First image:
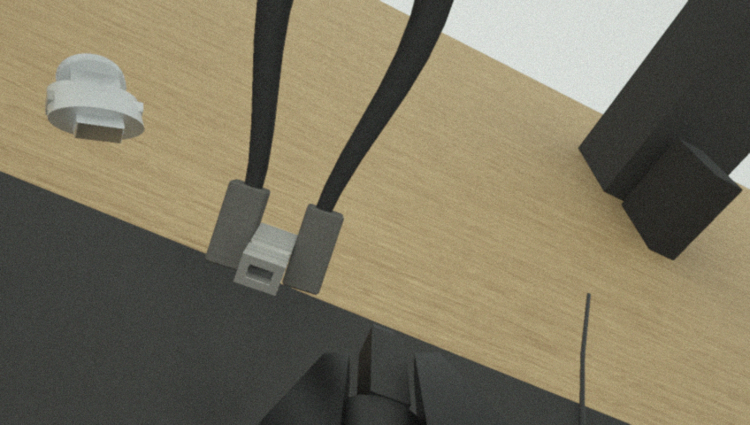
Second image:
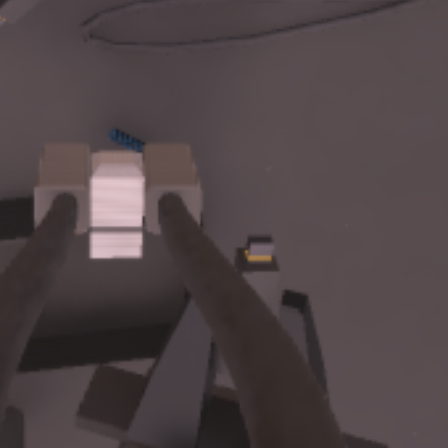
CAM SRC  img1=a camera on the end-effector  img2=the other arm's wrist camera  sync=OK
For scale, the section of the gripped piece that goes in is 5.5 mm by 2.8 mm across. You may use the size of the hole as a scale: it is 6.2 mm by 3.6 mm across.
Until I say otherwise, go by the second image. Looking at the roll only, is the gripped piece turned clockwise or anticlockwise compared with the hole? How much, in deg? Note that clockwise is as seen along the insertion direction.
1 degree clockwise
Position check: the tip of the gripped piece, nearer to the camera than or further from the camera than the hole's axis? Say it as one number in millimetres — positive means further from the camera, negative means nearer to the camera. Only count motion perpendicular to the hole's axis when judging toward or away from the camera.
8.9
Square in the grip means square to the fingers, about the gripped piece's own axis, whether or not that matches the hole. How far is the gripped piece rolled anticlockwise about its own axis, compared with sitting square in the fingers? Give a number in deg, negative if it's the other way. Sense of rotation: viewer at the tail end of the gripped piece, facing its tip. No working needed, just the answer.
-23
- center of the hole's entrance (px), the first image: (259, 274)
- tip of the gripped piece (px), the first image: (381, 332)
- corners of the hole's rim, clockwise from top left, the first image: (249, 264), (273, 272), (269, 285), (245, 276)
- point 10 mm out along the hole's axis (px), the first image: (250, 293)
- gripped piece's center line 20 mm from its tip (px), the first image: (382, 381)
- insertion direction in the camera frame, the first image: [0.00, -0.31, 0.95]
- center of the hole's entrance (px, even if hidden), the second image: (115, 244)
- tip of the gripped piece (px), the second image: (261, 239)
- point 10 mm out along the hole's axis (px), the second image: (114, 277)
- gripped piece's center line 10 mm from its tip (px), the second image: (255, 271)
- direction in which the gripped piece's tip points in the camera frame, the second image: [0.01, -0.81, -0.59]
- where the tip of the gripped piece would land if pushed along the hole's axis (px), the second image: (262, 233)
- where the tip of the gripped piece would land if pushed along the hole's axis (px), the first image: (381, 328)
